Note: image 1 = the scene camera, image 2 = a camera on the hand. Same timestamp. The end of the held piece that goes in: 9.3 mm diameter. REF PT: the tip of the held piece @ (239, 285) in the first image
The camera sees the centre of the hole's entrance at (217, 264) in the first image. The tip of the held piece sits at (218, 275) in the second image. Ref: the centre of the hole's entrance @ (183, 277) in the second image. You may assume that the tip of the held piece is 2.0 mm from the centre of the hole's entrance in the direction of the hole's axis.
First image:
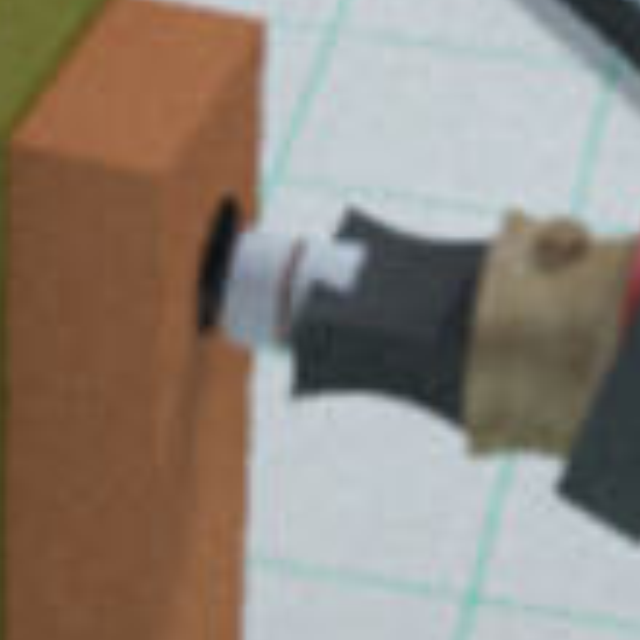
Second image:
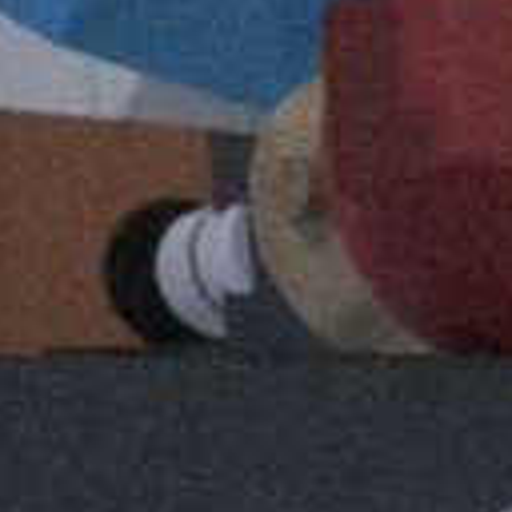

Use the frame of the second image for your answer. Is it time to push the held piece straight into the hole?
Not yet. Tilt the held piece's back end 3 deg toward the bottom of the picture, pivoting on its tip. Shift the held piece 1.4 mm toward the viewer. Then slide it straight in.
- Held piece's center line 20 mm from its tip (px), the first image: (483, 330)
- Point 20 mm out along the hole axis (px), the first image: (456, 318)
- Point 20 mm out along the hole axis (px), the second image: (352, 238)
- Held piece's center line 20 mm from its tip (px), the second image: (386, 219)
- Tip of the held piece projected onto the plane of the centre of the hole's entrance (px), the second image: (202, 278)
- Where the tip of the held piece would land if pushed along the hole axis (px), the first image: (216, 279)
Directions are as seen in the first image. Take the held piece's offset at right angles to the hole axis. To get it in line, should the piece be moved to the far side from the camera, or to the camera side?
To the camera side, 0.8 mm.
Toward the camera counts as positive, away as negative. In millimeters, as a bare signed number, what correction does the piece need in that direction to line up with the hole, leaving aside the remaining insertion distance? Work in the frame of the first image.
0.8
